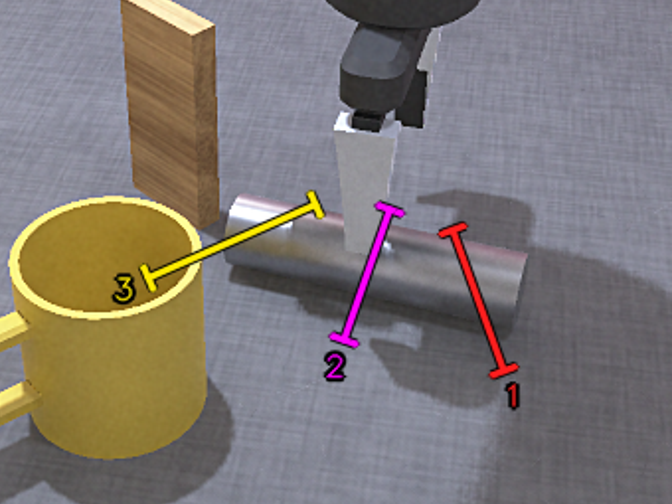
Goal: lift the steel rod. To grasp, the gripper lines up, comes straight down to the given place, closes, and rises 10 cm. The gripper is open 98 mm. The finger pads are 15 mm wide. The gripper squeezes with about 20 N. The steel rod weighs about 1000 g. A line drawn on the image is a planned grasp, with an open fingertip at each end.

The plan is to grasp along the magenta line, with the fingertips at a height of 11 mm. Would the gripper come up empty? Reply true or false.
false
